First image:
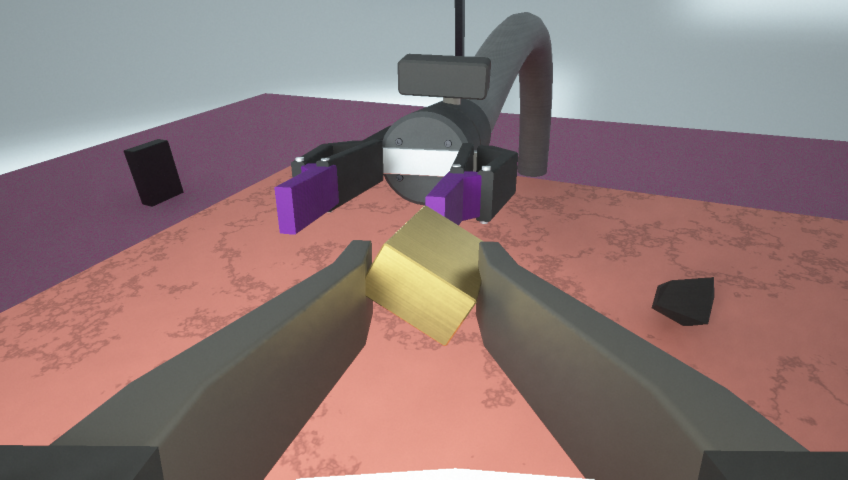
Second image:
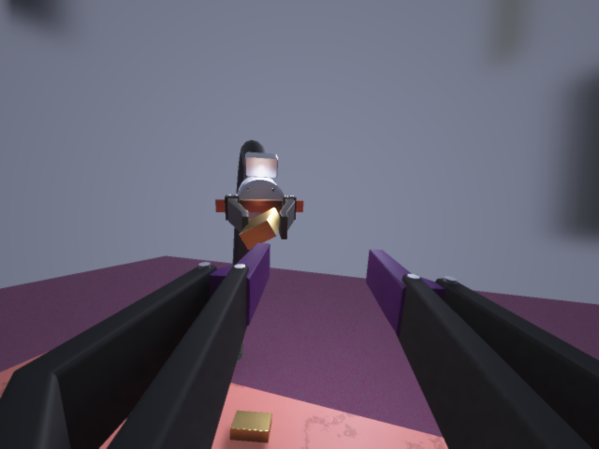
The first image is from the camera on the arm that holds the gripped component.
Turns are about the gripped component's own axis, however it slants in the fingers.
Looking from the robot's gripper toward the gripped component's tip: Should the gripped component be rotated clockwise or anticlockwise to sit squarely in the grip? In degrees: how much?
29° anticlockwise
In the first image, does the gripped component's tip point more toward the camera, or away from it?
away
